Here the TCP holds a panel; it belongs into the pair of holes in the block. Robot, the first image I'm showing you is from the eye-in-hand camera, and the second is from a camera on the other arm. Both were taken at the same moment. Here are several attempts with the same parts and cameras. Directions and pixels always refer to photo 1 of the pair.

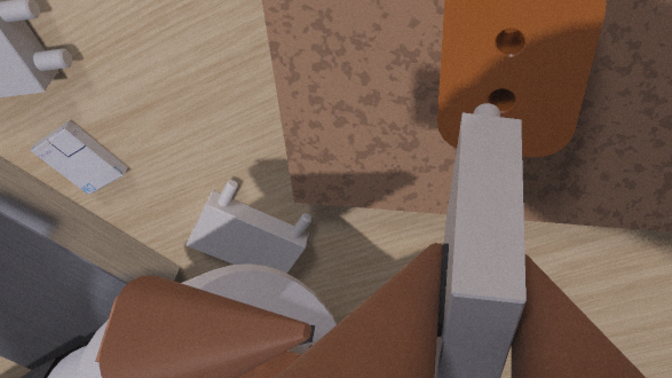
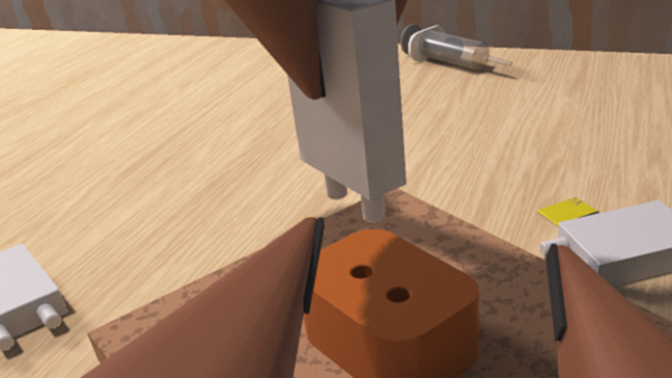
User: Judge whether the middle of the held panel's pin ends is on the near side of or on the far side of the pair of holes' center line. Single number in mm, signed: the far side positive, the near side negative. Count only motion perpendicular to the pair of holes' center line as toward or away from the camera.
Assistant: -1
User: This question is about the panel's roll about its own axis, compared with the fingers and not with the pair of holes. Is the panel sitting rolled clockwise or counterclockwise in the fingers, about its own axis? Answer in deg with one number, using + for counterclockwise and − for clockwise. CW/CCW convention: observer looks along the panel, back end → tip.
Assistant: 0
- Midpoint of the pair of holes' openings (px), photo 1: [505, 73]

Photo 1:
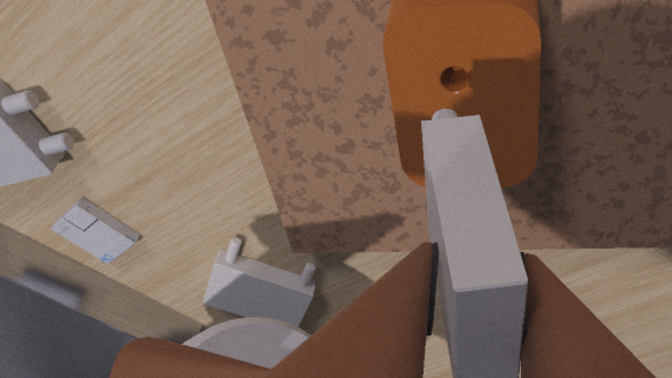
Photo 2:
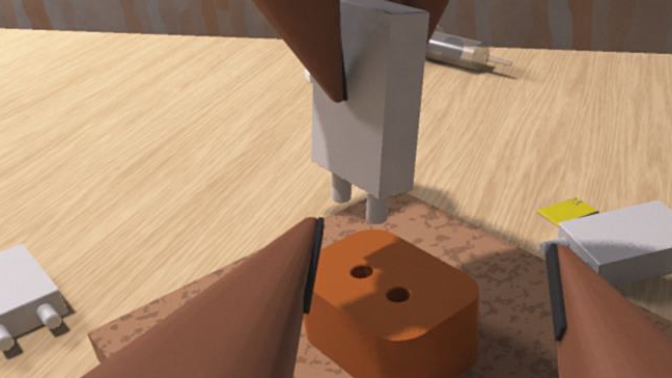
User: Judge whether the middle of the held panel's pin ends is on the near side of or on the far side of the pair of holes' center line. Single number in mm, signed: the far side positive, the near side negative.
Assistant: -5
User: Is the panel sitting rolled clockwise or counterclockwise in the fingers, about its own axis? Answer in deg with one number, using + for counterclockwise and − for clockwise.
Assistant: 8
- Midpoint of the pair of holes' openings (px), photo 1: [456, 109]

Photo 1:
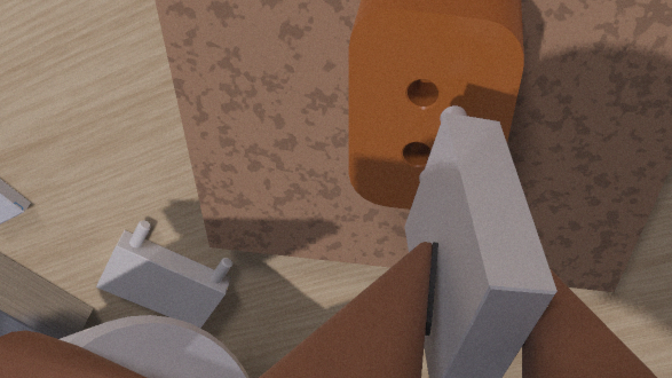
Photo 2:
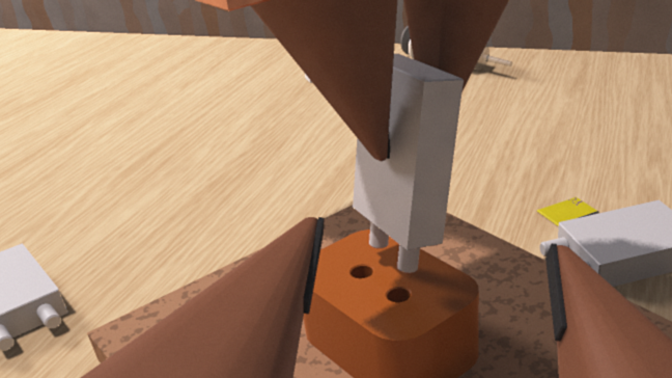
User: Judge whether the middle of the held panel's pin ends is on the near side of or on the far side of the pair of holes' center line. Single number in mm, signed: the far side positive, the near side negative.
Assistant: 0
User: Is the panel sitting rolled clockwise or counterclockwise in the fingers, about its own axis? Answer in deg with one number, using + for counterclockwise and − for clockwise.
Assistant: -11
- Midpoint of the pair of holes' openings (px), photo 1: [419, 125]

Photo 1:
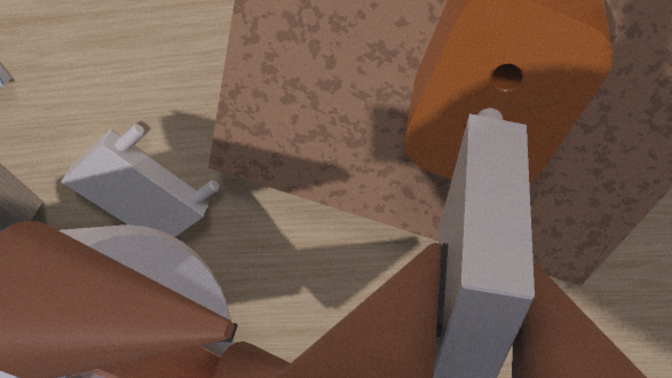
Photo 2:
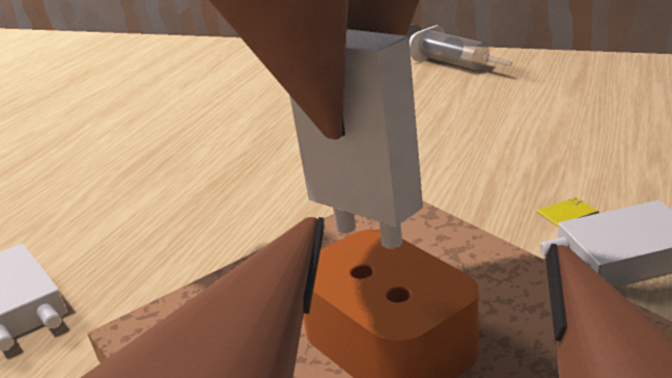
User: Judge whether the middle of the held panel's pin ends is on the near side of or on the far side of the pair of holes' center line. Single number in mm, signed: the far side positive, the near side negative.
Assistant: -1
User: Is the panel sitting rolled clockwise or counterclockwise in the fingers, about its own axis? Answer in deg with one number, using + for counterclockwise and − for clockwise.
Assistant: -5
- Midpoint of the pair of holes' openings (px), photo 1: [492, 105]

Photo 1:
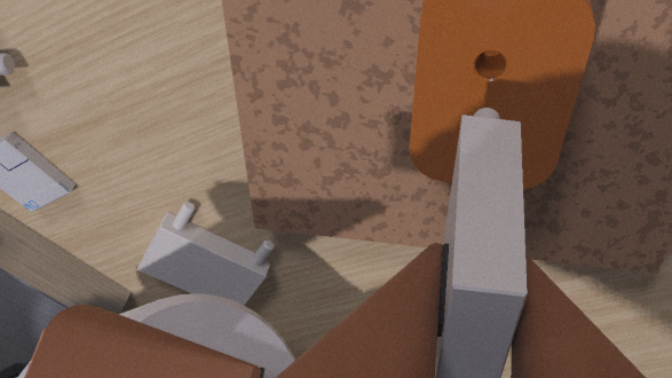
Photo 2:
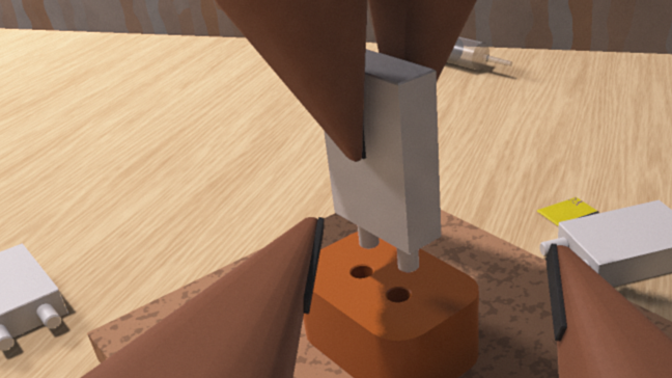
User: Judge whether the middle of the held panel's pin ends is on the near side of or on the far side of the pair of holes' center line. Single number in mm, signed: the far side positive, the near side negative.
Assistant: 5
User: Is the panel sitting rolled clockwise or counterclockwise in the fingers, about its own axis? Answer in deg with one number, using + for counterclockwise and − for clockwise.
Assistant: 0
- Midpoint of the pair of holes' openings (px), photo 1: [484, 98]
